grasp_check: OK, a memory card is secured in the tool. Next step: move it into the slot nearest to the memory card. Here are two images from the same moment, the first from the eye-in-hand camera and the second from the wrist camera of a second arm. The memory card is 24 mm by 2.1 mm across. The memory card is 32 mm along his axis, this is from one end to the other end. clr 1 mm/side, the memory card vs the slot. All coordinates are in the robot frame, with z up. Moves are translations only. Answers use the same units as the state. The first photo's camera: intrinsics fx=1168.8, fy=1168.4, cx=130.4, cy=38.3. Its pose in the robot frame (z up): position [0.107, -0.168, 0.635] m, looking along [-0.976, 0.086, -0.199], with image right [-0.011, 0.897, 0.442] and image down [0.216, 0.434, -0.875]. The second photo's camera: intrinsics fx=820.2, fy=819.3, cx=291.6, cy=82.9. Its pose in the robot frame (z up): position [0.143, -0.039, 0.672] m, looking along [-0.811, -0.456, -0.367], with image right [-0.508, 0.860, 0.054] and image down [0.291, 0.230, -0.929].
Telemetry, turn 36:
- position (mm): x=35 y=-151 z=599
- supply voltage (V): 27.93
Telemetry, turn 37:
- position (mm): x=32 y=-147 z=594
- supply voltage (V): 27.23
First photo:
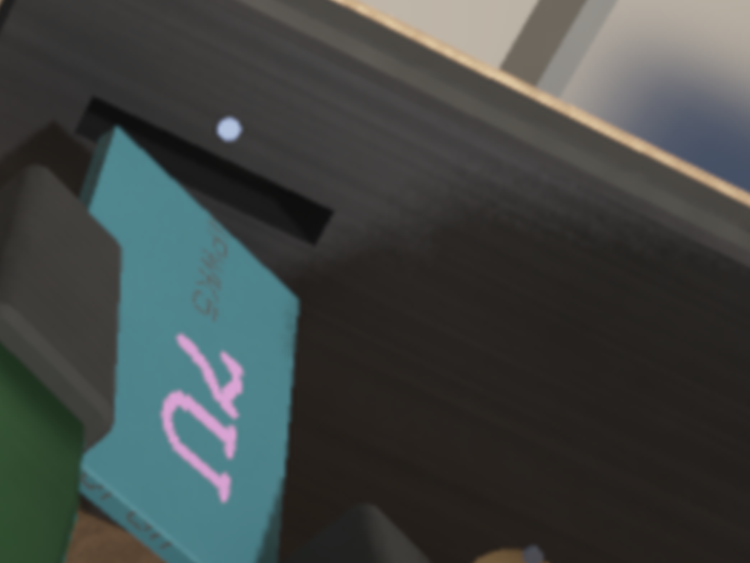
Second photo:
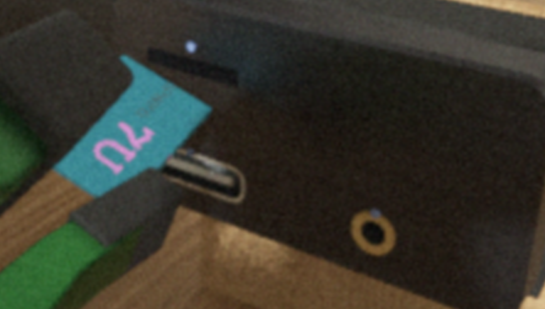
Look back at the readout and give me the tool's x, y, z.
x=32 y=-147 z=594

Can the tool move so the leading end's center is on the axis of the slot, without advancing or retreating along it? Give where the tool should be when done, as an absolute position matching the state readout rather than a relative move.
x=32 y=-147 z=596
